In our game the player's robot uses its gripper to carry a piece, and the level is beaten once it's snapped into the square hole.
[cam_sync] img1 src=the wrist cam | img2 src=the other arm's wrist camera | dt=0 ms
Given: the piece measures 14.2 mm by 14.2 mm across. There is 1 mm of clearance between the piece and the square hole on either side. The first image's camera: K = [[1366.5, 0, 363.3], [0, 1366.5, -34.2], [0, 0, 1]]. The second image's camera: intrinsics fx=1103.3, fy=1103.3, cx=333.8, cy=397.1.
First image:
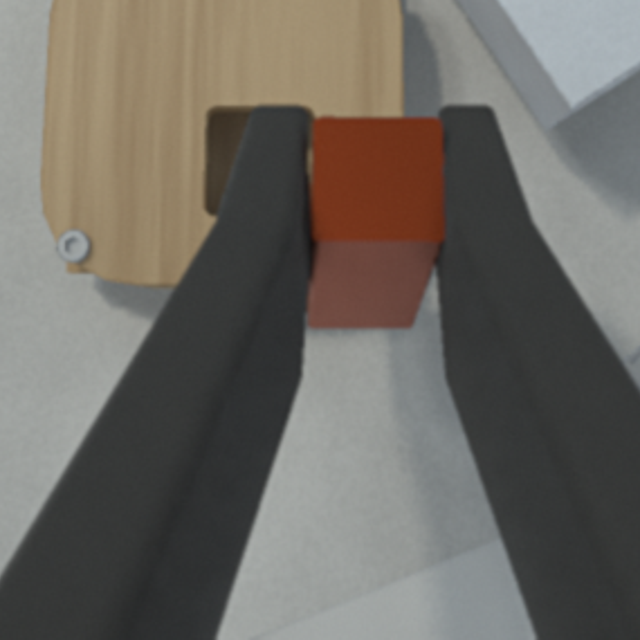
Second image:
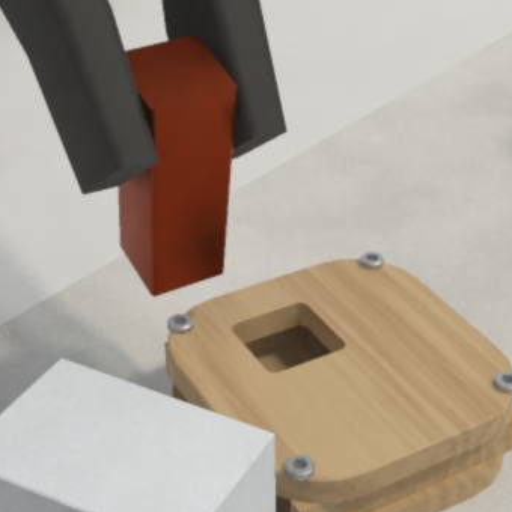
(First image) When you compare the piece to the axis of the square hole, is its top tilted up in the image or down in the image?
up
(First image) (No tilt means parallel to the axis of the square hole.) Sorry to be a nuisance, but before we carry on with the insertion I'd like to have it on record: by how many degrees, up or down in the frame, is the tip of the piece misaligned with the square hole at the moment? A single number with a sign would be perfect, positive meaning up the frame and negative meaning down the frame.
-13°
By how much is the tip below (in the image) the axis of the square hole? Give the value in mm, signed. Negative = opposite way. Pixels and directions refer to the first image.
16.8
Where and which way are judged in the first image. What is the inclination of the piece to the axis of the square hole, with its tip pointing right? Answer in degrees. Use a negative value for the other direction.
-1
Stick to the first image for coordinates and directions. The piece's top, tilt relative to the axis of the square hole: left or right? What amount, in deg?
right, 1°
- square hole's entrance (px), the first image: (259, 160)
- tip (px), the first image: (360, 276)
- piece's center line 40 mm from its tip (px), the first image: (378, 179)
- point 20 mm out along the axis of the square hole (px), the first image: (252, 143)
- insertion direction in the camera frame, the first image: [-0.03, 0.25, 0.97]
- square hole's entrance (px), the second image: (288, 336)
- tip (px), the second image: (171, 258)
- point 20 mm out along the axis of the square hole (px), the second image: (288, 243)
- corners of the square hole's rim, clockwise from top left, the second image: (227, 326), (303, 300), (349, 346), (271, 375)
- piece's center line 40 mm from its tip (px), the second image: (174, 73)
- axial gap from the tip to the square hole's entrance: 11.8 mm
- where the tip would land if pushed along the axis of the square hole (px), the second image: (175, 311)
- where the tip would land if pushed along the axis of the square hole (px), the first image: (358, 278)
